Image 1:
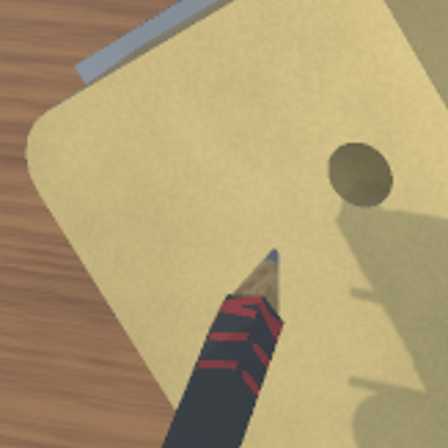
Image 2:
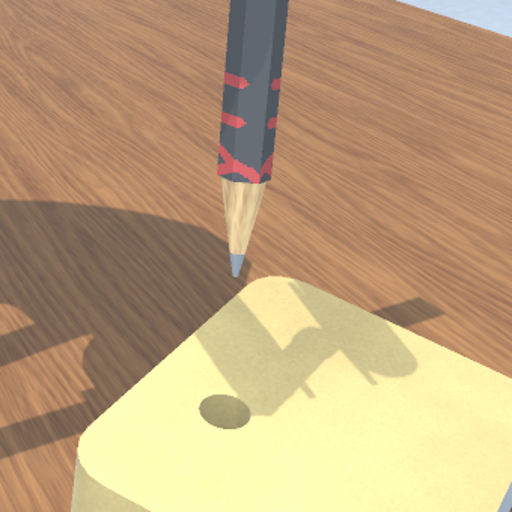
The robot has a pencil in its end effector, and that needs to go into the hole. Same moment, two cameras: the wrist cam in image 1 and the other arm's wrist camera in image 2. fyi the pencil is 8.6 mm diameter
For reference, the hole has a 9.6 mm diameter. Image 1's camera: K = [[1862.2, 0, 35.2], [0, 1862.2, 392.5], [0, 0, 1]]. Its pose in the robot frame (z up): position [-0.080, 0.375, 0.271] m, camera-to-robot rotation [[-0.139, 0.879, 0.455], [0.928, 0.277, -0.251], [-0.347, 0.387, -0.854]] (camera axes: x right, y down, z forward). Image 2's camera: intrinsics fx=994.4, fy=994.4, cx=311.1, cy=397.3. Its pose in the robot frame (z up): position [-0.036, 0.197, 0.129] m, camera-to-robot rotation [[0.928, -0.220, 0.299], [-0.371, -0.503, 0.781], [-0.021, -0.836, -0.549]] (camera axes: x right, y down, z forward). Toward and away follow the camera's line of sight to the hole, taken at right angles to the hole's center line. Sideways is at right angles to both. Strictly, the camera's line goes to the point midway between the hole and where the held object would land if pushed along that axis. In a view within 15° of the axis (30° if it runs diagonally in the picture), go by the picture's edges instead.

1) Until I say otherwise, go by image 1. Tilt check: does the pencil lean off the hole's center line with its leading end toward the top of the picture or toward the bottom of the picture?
up
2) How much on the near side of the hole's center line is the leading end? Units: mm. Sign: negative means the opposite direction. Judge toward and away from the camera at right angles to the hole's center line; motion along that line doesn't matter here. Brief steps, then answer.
Image 1: leading end at (274, 251), hole at (359, 175)
Image 2: leading end at (235, 276), hole at (225, 411)
Let g be the gap along the axis, d the offset away from image 1's camera, and s the offset downward in image 1
s ≈ -0.4 mm
In image 1 it looks 13.9 mm out along the axis: 0.57 g + 0.82 d = 13.9
In image 2 it looks 22.1 mm out along the axis: 0.76 g - 0.06 d + 0.65 s = 22.1
Solving: g = 29.2 mm, d = -3.3 mm
=> 3.3
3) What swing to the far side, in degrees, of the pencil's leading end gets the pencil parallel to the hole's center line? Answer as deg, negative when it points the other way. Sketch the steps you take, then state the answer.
Leading end at (274, 251)
30 mm back along its center line: (223, 386)
If it were straight, that would be at (154, 365)
The difference has a component of 28.5 px to the near side
At about 6.57 px/mm, that's 28.5 / 6.57 = 4.3 mm
Its tail end leans asin(4.3 / 30) = 8° that way, so its leading end points to the far side
=> -8
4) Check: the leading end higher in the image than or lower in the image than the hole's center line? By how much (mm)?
0.4 mm higher
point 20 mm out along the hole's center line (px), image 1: (294, 237)
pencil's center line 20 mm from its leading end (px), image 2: (246, 154)
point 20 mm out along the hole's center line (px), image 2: (244, 325)
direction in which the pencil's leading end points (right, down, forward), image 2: [-0.12, 0.90, 0.42]
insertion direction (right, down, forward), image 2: [-0.22, 0.75, 0.63]
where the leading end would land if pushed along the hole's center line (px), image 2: (207, 407)
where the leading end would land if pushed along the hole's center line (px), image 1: (372, 159)
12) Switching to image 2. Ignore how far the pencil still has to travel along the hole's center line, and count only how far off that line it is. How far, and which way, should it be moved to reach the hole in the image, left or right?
3.3 mm right
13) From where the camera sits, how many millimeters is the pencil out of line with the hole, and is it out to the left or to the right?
3.3 mm, to the left
